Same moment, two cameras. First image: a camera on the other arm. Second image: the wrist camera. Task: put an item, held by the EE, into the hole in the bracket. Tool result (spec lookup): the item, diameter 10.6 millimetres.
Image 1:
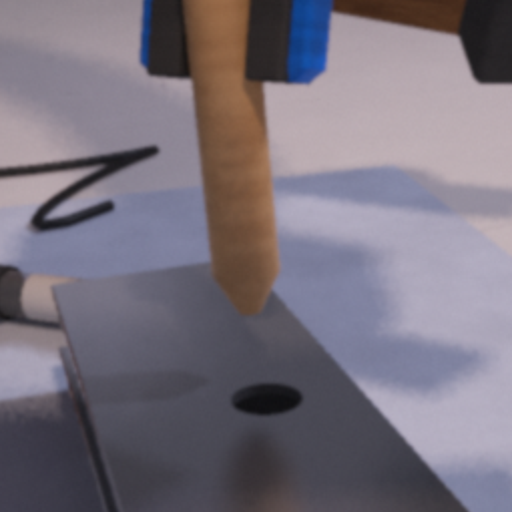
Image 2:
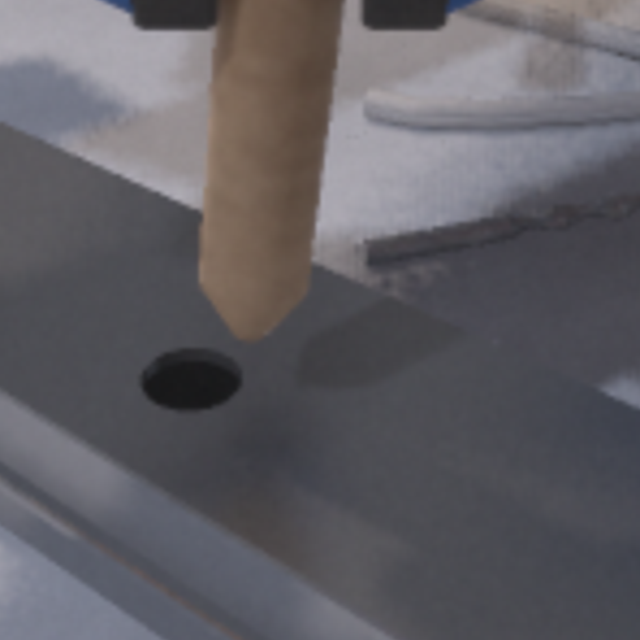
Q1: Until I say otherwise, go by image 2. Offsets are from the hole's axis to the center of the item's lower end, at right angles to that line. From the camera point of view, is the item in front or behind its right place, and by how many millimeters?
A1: In front, 6.5 mm

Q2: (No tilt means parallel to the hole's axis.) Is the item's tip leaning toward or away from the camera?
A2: It's leaning away from the camera.

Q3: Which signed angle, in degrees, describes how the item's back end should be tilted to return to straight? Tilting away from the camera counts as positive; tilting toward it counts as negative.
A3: +4°

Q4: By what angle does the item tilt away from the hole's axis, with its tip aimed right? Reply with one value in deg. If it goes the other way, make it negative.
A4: -5

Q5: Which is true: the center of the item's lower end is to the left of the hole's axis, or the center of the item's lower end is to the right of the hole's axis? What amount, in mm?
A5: 6.2 mm right

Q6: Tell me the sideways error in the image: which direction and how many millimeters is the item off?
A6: Right, 6.2 mm
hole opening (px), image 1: (266, 398)
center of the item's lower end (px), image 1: (249, 312)
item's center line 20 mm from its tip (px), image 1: (237, 186)
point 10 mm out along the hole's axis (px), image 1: (263, 338)
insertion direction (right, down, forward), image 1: [0.09, 0.93, 0.36]
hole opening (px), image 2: (191, 378)
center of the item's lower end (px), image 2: (249, 330)
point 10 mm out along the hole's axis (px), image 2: (187, 302)
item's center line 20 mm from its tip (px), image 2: (265, 158)
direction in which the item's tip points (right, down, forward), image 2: [-0.09, 0.78, 0.62]
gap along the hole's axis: 10.9 mm
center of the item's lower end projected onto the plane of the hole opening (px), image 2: (251, 415)
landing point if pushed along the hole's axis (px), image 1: (253, 375)

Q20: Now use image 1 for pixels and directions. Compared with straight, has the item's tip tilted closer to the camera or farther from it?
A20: Closer to the camera.

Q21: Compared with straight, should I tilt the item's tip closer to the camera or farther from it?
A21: Farther from the camera.
